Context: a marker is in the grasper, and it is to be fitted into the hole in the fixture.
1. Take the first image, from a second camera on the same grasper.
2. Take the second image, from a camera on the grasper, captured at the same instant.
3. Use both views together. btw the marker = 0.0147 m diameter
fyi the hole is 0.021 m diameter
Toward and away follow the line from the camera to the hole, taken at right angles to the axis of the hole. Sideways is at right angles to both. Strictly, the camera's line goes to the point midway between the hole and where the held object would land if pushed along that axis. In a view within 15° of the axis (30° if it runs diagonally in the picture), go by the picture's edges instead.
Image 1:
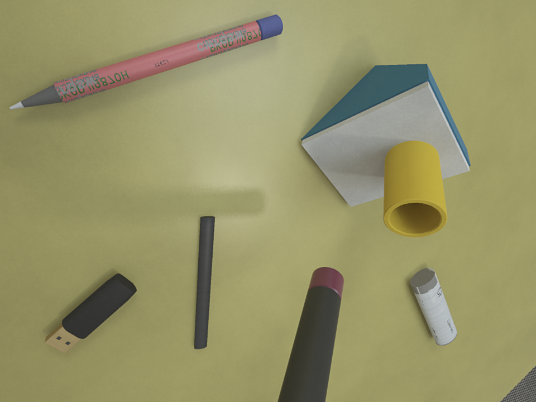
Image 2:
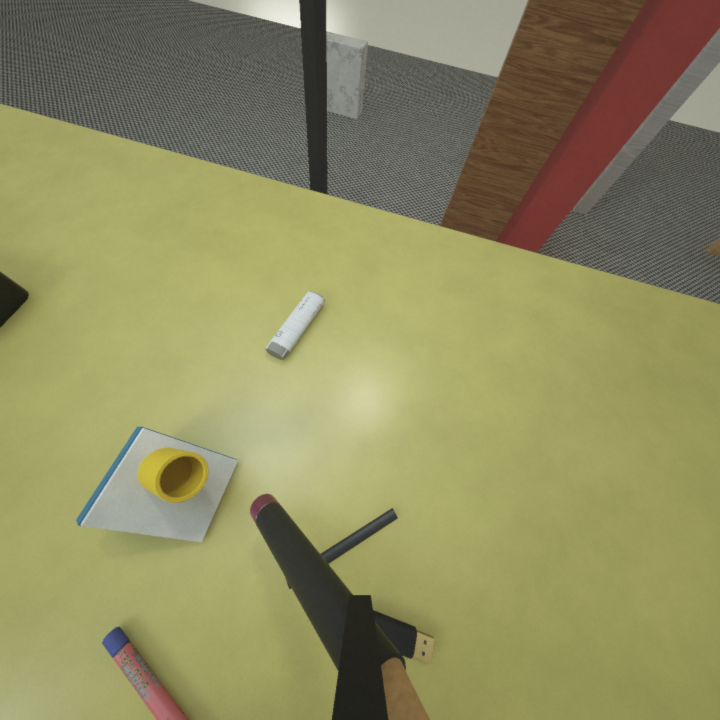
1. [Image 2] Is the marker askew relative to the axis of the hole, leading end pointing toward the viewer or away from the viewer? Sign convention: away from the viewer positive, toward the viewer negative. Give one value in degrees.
6
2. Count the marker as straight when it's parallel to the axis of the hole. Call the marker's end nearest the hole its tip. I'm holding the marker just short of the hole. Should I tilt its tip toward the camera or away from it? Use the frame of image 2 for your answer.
Toward the camera.
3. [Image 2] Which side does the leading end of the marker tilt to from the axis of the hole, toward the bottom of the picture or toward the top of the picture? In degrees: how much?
15 deg up
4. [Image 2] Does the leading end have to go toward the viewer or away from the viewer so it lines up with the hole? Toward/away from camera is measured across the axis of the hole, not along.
toward
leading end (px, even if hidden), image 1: (328, 277)
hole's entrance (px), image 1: (414, 219)
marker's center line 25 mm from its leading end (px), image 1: (318, 320)
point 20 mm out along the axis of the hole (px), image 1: (416, 257)
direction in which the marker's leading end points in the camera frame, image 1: [0.29, -0.51, 0.81]
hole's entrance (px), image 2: (183, 476)
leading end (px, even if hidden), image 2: (263, 506)
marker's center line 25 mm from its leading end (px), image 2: (277, 528)
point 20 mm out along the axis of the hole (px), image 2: (196, 481)
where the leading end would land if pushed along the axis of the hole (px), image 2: (242, 498)
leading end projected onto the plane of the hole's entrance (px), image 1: (334, 235)
